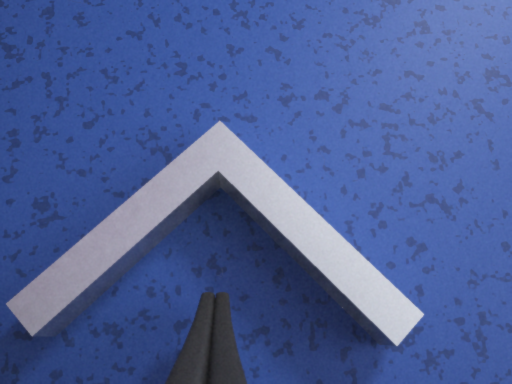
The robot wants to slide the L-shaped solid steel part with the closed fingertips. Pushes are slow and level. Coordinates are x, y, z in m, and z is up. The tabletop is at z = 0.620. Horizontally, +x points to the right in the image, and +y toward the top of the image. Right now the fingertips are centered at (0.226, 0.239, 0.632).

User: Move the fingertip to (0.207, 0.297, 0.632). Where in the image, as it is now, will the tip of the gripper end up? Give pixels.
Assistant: (174, 166)

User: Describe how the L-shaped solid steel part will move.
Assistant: It slides, and turns clockwise by about 10° (seen from above).

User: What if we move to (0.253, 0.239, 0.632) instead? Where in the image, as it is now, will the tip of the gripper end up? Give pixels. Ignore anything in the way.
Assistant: (287, 307)

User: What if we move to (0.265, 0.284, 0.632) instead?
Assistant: (313, 196)
